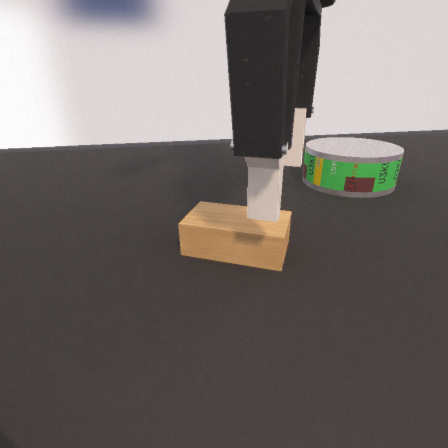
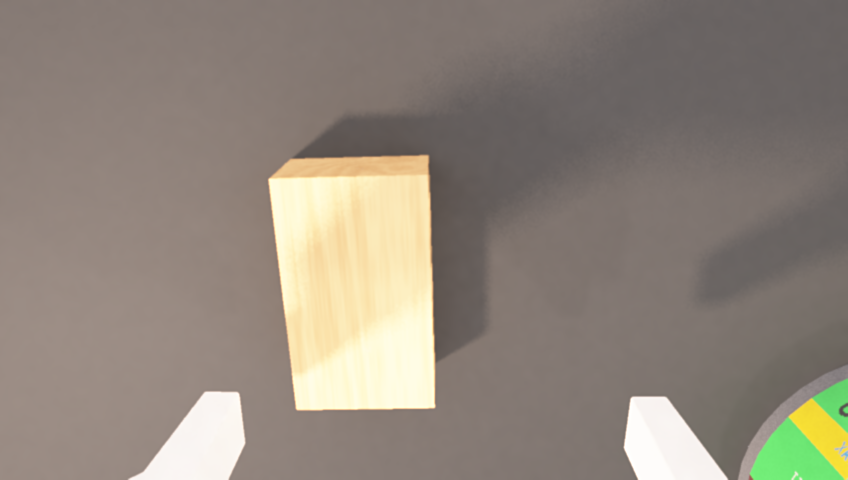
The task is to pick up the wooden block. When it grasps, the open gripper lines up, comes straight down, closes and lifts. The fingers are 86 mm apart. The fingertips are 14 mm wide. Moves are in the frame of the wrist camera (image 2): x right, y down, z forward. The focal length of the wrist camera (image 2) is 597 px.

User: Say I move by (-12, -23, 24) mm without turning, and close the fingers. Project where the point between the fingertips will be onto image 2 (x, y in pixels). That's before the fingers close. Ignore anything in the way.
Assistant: (387, 306)

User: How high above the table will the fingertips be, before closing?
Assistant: 7 mm

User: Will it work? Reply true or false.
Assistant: true

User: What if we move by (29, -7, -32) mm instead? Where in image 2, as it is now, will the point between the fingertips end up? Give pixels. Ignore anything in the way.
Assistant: (608, 439)
